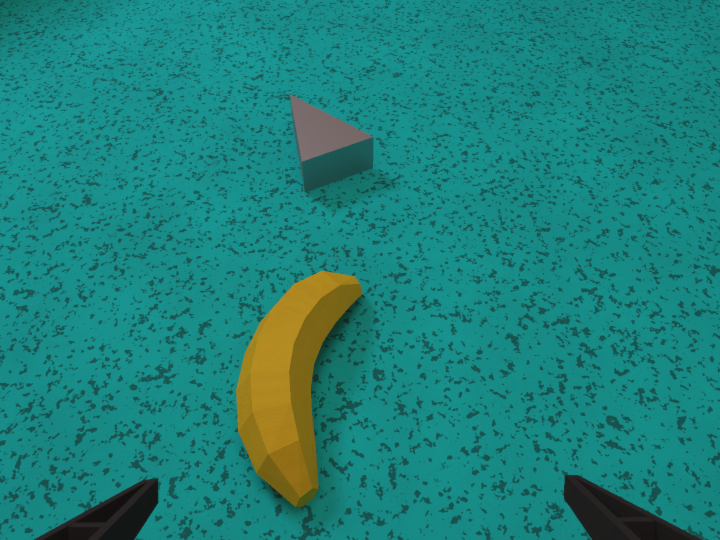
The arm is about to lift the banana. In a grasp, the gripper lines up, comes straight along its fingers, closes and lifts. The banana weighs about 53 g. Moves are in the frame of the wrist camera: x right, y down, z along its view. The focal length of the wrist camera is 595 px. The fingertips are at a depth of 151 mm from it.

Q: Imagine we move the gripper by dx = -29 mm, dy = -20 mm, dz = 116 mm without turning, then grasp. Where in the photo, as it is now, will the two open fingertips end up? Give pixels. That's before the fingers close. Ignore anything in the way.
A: [179, 350] and [409, 348]

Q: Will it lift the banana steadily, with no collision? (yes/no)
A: yes
